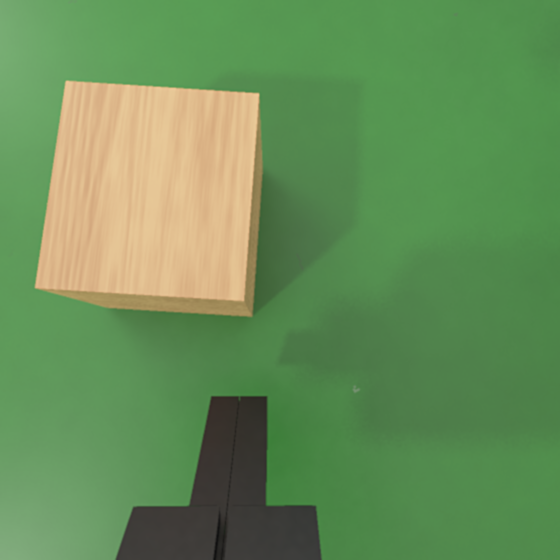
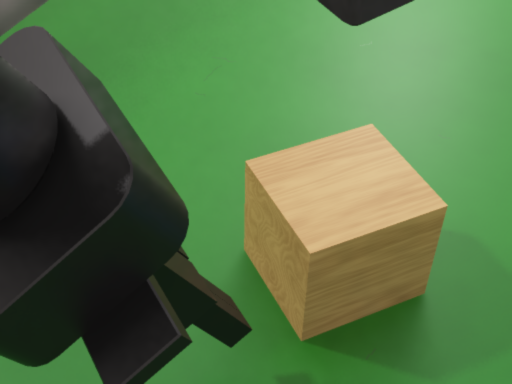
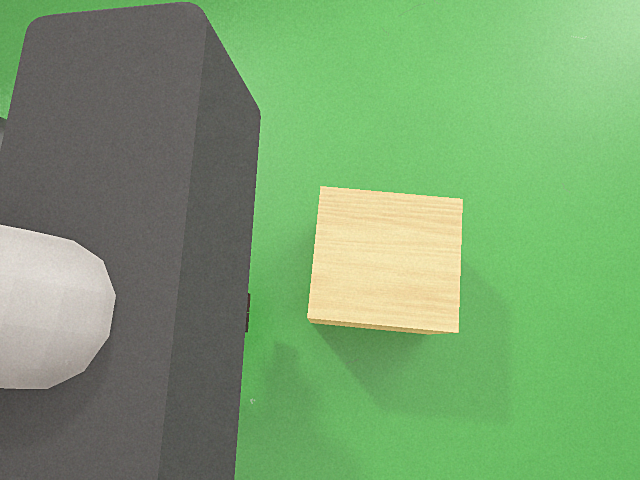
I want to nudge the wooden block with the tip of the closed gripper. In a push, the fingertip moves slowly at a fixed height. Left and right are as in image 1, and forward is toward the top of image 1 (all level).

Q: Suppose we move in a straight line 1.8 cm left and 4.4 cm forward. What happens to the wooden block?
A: It slides along with almost no turn.

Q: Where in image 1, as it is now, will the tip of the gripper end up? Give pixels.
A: [187, 270]

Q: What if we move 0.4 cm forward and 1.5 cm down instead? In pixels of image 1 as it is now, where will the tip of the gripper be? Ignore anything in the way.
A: [243, 390]

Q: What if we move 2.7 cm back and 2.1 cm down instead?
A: [243, 478]
